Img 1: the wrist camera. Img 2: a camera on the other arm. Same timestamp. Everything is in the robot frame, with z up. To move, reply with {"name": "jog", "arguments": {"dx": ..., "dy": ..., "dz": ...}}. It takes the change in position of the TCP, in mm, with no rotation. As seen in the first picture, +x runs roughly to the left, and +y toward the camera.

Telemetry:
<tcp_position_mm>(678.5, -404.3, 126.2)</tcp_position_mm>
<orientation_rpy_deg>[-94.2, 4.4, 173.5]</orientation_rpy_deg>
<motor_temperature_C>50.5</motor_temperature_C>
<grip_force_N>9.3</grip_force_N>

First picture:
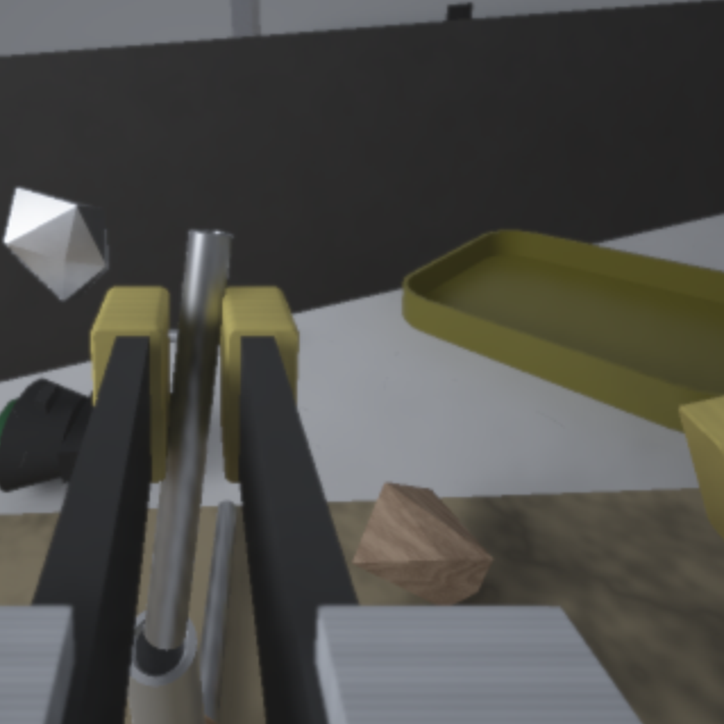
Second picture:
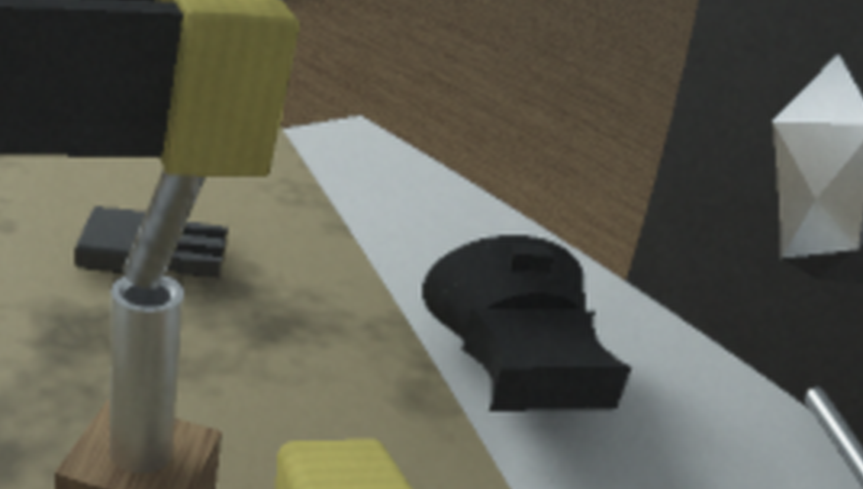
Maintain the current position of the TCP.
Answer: {"name": "jog", "arguments": {"dx": 0.0, "dy": 0.0, "dz": 0.0}}
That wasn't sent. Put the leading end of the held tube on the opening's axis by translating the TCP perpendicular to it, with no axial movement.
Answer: {"name": "jog", "arguments": {"dx": 1.4, "dy": -1.6, "dz": 0.0}}
